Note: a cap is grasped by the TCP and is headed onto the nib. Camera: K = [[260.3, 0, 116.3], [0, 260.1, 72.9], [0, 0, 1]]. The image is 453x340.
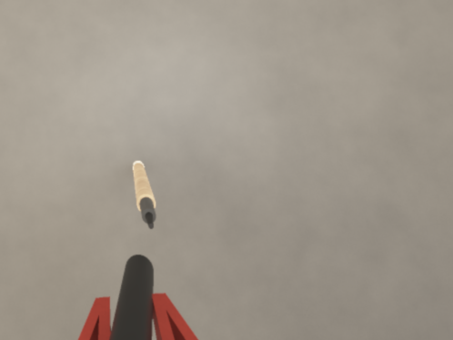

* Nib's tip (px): (151, 226)
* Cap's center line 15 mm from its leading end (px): (135, 301)
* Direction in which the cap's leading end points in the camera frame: [0.15, 0.16, 0.97]
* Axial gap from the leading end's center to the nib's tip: 7 mm
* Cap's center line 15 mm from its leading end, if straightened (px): (141, 302)
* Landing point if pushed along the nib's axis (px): (138, 258)

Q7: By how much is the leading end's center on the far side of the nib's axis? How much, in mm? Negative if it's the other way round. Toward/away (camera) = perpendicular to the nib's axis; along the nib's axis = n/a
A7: +10

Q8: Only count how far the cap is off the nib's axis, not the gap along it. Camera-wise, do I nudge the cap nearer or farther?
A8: nearer

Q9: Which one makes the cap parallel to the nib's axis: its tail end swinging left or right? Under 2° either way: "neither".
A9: Right

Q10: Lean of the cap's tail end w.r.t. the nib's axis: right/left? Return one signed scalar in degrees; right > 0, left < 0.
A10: -7

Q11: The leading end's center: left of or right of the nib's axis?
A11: Left

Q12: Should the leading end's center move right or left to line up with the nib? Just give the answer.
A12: Right
